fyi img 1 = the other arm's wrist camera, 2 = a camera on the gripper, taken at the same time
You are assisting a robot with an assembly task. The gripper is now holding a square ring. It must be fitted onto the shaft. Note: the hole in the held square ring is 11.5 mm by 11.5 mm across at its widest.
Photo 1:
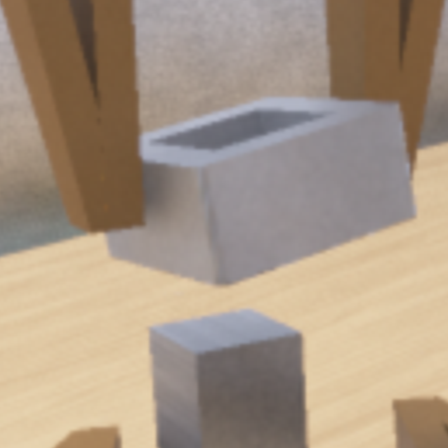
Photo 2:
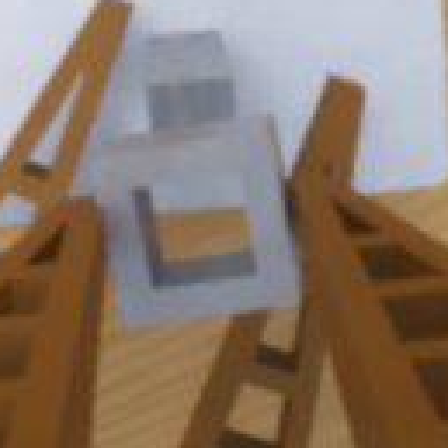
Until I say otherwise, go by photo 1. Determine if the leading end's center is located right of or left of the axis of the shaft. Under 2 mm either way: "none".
right

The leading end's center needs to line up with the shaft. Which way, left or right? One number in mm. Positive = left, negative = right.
3.5

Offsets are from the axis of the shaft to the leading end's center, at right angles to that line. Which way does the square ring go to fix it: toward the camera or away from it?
Away from the camera, 6.7 mm.

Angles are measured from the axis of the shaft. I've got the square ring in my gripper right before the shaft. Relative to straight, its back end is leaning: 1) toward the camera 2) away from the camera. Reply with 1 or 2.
1

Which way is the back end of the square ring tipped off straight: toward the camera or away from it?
The back end is tipped toward the camera.

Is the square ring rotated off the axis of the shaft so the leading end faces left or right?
right

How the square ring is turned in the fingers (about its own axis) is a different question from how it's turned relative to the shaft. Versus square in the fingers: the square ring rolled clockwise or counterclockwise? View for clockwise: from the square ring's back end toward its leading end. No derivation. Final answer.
counterclockwise

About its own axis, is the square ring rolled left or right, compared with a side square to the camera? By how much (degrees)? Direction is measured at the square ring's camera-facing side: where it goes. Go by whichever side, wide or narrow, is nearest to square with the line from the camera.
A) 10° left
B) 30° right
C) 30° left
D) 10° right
B

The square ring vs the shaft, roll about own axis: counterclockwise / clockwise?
counterclockwise

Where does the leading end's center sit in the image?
[259, 238]

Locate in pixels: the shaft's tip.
[224, 329]

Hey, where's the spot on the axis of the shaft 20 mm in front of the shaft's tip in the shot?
[210, 106]

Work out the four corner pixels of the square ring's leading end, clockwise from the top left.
[106, 258], [290, 196], [422, 217], [221, 290]

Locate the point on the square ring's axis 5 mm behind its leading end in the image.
[248, 181]

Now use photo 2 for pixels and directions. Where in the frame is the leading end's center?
[204, 207]

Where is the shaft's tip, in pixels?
[193, 123]

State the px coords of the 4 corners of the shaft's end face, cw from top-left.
[145, 84], [233, 76], [240, 161], [153, 169]

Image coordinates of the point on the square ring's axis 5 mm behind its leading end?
[199, 220]

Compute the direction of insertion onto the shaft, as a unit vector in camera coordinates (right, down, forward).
[0.00, -0.19, 0.98]

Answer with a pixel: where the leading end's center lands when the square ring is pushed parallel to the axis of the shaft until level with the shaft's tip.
[201, 183]

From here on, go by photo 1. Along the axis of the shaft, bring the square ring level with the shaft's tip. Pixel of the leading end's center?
[265, 348]
